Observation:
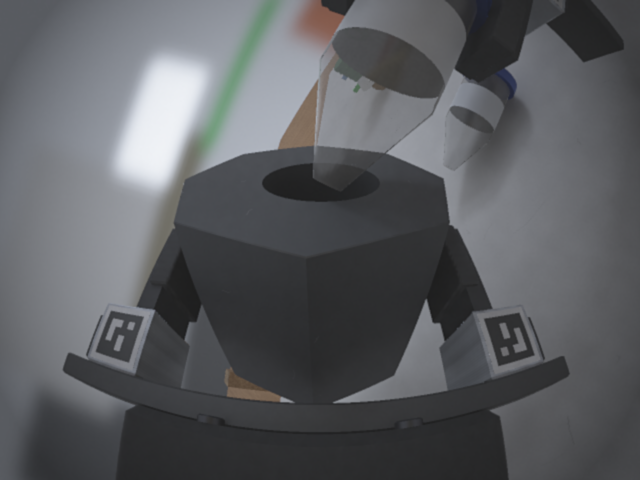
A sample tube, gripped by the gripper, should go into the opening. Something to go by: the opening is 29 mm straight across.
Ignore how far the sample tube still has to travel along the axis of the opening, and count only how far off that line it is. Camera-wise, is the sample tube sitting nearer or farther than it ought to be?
nearer
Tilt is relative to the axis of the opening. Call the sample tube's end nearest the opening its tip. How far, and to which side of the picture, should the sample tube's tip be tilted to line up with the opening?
25° to the right
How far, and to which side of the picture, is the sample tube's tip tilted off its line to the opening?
25° to the left
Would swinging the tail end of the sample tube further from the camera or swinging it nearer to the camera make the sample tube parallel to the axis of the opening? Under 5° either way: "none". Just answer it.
nearer
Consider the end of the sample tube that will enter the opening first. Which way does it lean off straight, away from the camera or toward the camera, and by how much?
Toward the camera, 16°
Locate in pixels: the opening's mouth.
(320, 178)
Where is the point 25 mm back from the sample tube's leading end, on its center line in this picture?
(378, 83)
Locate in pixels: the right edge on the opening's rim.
(378, 179)
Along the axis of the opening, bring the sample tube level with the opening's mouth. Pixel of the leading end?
(326, 192)
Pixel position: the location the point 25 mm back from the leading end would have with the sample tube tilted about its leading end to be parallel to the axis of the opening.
(327, 62)
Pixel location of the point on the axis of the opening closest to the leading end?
(320, 171)
